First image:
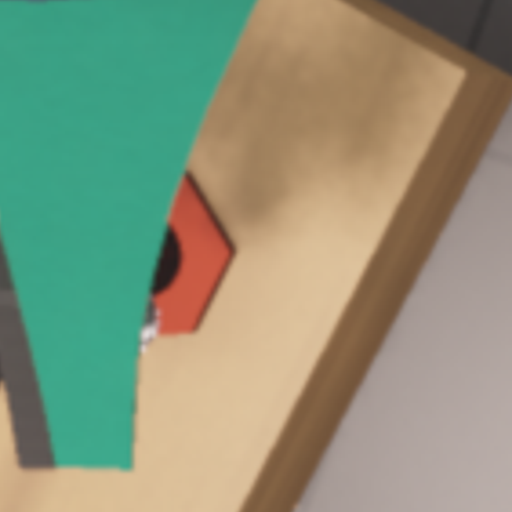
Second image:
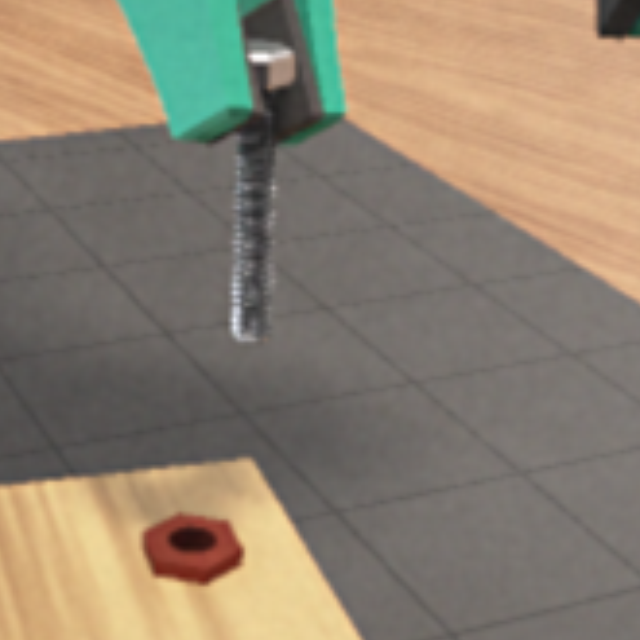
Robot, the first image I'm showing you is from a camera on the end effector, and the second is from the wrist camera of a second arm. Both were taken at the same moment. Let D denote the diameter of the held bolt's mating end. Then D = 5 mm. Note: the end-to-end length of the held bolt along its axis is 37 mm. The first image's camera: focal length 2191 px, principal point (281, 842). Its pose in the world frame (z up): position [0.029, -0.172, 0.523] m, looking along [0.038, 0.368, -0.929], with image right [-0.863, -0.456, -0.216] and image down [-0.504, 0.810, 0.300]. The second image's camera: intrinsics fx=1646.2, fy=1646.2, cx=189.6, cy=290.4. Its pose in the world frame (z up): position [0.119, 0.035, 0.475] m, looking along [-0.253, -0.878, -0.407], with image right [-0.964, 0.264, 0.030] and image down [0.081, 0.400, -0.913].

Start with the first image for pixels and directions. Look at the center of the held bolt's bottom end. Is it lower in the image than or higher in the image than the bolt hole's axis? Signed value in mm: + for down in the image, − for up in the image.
+3.9
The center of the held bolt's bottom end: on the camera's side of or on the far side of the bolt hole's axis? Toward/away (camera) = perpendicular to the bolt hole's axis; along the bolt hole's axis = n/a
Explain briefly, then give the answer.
The first image: leading end at (123, 318), bolt hole at (141, 255)
The second image: leading end at (252, 336), bolt hole at (192, 539)
Let g be the gap along the axis, d the offset away from the first image's camera, and s the offset downward in the first image
s ≈ 3.9 mm
In the first image it looks 1.9 mm out along the axis: 0.28 g + 0.96 d - 0.04 s = 1.9
In the second image it looks 25.5 mm out along the axis: 0.84 g - 0.45 d - 0.29 s = 25.5
Solving: g = 28.4 mm, d = -6.1 mm
Answer: camera's side
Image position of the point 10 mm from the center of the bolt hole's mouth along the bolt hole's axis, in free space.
(102, 262)
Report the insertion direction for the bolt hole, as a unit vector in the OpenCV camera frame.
[0.22, -0.30, 0.93]
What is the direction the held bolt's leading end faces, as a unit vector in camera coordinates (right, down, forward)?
[0.21, -0.25, 0.95]
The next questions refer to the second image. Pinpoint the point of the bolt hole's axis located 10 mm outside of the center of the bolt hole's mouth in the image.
(194, 473)
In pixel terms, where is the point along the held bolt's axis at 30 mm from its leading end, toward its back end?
(255, 104)
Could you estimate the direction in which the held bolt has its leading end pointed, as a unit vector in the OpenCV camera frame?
[0.00, 0.93, 0.36]
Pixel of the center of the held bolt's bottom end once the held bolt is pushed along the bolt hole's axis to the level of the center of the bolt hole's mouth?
(242, 528)
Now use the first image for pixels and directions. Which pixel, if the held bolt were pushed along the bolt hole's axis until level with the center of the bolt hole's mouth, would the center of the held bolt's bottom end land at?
(229, 289)
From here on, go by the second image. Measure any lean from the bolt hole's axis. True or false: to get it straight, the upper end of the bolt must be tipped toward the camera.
True
